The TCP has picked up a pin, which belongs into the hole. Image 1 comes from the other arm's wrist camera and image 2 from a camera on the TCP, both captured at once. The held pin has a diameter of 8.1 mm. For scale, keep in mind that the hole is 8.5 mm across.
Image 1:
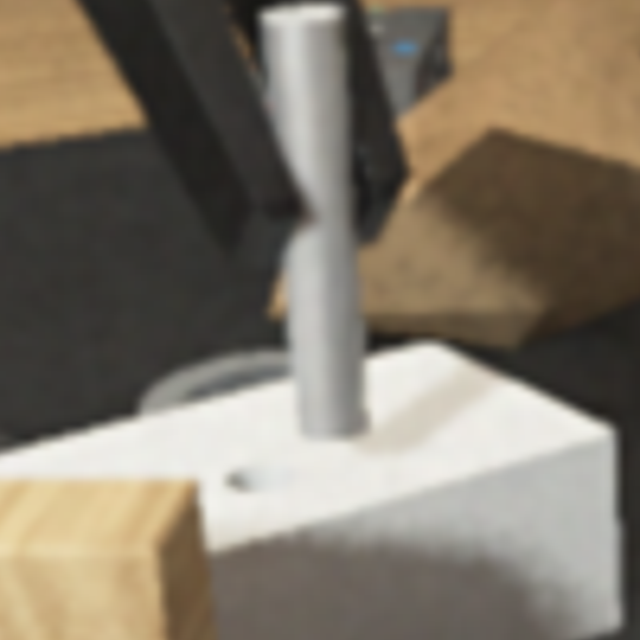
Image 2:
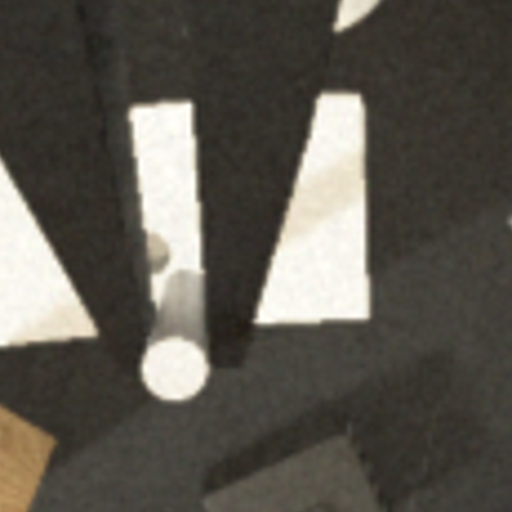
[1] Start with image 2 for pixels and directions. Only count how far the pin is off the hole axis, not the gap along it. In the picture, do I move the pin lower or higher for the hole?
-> Move it higher in the picture.

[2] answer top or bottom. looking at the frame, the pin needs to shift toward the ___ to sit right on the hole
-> top

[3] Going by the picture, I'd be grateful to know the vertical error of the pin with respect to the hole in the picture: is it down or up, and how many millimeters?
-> Down, 5.7 mm

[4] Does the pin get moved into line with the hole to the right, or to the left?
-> left

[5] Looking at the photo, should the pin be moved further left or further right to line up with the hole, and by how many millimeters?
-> Further left, 6.8 mm
